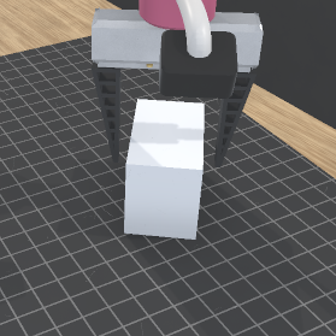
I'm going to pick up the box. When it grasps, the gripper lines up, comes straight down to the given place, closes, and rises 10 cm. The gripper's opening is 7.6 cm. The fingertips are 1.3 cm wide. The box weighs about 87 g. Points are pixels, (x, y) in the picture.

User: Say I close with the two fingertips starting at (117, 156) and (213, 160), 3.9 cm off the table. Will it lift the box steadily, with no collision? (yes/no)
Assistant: yes
